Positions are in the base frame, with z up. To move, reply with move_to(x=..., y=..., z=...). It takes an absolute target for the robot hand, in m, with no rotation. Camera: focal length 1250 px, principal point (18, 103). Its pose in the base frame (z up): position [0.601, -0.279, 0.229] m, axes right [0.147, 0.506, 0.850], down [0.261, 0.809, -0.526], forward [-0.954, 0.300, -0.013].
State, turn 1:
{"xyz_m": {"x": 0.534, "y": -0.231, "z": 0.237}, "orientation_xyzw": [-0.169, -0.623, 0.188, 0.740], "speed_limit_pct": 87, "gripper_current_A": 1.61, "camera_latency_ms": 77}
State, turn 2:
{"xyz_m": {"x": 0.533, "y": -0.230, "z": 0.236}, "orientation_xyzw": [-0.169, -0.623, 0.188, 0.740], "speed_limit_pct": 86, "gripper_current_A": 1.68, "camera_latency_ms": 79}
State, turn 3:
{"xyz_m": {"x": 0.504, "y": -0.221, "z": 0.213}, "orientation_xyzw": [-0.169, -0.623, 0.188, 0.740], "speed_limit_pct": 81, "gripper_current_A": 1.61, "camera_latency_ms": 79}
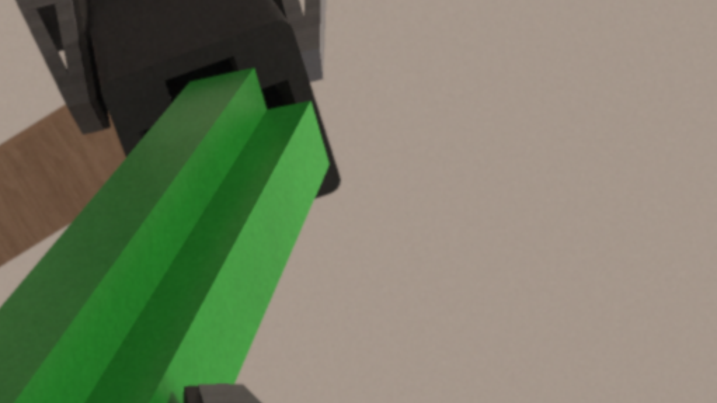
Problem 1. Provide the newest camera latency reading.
79 ms
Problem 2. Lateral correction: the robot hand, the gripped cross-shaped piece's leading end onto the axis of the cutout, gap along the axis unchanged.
move_to(x=0.504, y=-0.220, z=0.210)
